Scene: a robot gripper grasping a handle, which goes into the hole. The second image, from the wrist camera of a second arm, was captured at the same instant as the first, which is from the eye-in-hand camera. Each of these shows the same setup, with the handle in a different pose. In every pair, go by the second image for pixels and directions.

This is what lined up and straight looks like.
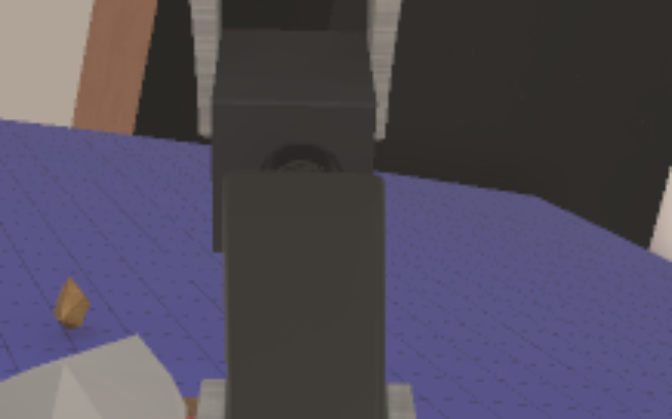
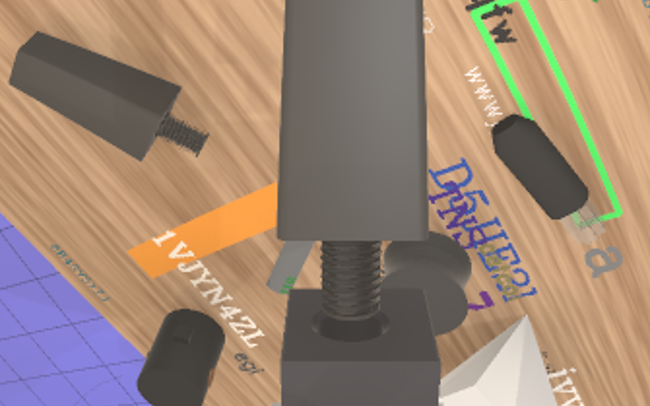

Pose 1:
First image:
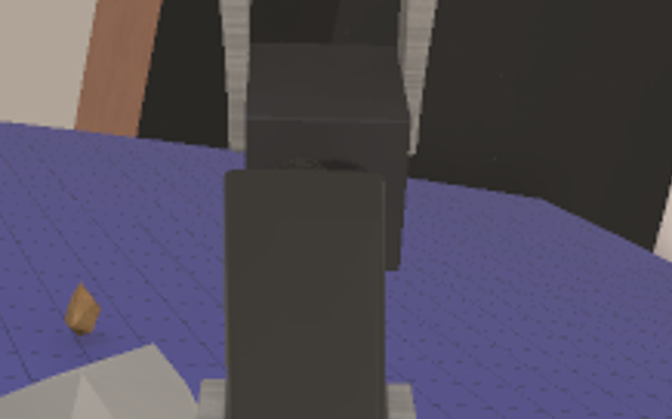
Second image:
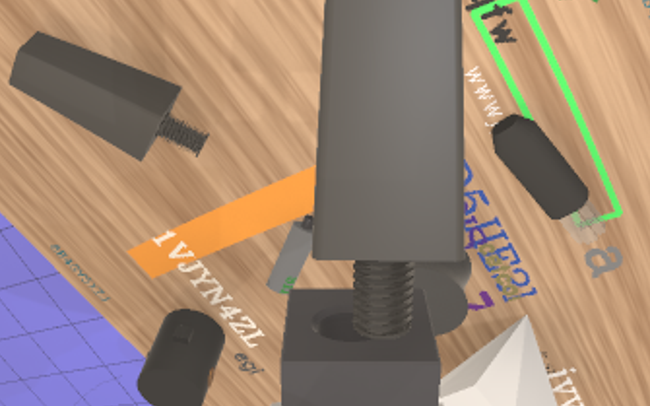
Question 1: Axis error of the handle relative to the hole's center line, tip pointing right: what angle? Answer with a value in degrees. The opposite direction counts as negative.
0
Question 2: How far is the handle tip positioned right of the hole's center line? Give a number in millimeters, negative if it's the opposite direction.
5
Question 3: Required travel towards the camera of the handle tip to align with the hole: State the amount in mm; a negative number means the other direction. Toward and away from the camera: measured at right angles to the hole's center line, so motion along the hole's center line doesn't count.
-2
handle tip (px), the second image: (381, 326)
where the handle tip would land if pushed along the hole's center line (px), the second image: (381, 327)

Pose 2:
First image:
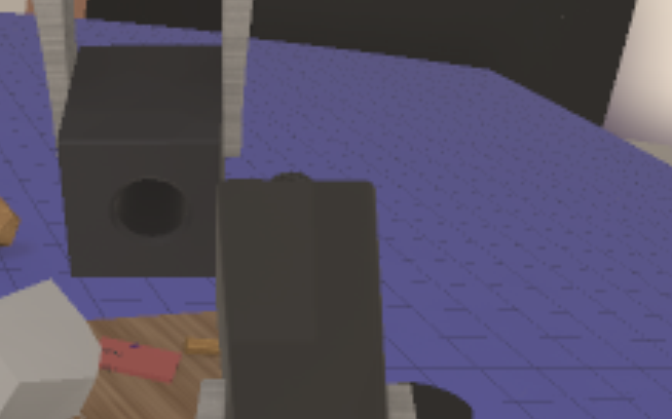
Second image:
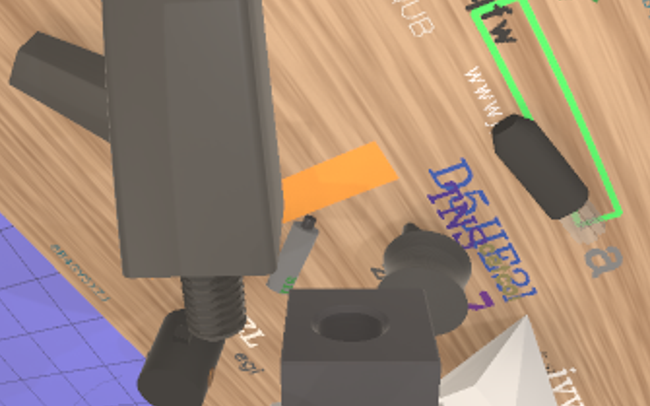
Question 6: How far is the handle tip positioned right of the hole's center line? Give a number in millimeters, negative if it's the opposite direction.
-22
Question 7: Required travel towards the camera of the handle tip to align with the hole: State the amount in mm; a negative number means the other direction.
-2
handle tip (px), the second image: (217, 323)
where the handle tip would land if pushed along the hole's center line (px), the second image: (218, 334)
